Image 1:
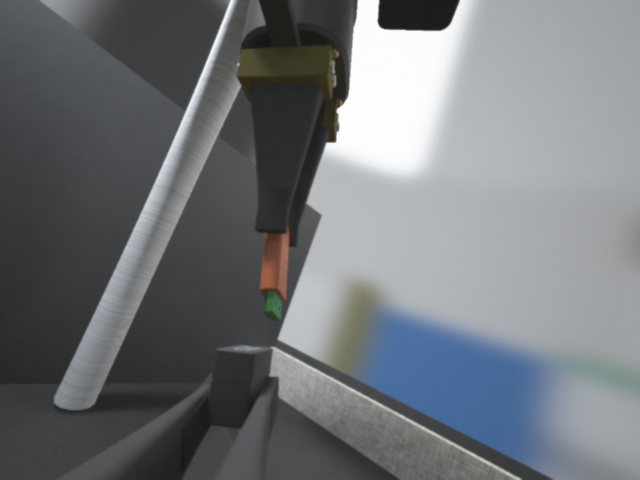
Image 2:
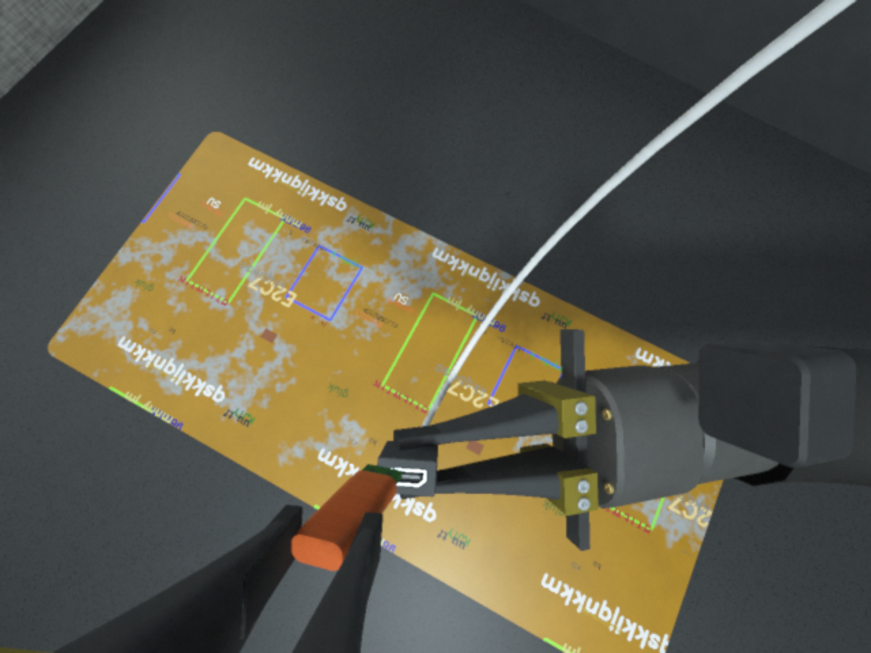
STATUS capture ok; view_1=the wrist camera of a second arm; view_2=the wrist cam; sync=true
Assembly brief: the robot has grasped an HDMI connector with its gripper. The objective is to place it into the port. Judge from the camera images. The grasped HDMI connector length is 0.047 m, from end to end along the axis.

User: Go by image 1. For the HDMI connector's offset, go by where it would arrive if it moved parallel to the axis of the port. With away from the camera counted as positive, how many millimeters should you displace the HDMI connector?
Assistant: -5 mm
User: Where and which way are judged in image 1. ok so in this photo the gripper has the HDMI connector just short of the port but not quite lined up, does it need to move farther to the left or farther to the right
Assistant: farther to the left
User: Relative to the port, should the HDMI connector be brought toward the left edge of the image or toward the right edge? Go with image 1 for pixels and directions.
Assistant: It should be brought toward the left edge.
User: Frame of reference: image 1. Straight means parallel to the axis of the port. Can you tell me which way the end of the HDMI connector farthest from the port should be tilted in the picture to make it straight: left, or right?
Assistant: Right
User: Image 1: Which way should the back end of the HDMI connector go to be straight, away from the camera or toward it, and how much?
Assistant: Toward the camera, 15 degrees.
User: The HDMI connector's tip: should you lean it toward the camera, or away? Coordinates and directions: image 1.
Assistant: away
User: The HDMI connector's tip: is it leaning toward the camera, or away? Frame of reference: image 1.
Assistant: toward
